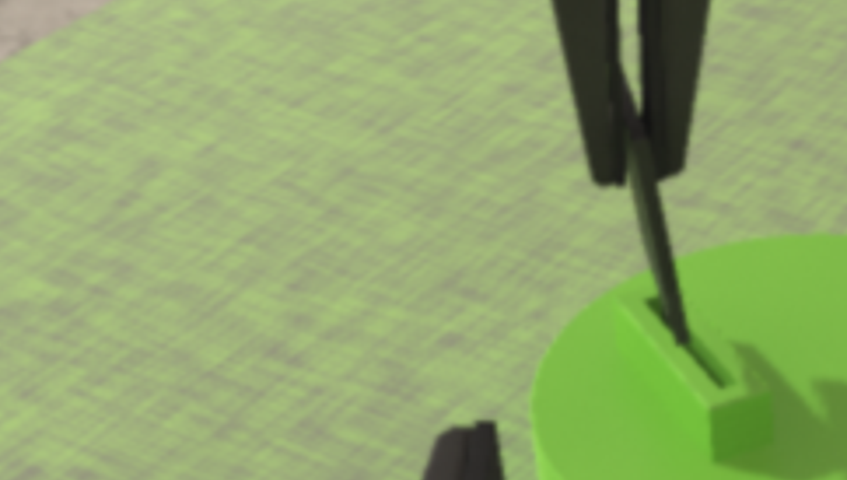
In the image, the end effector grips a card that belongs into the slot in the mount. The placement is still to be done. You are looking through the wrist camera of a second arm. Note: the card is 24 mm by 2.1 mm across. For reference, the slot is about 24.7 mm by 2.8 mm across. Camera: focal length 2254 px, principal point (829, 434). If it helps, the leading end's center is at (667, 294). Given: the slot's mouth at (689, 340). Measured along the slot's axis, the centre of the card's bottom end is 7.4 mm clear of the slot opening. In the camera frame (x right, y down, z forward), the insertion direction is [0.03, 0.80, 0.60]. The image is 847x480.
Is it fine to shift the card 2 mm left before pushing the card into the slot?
Not yet. That move goes the wrong way. Swing the card's rear end 6° right and 3° farther from the camera, pivoting on its leading end. Turn it 15° counterclockwise, as seen from its rear end. Shift the card 2 mm right. Then push it straight in.
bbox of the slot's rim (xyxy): [641, 294, 738, 389]
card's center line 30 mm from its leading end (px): (626, 104)
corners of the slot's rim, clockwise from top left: (641, 300), (660, 294), (738, 383), (719, 389)
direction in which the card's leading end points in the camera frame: [0.13, 0.76, 0.64]
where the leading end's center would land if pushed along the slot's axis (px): (670, 339)
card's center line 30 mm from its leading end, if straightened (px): (650, 96)
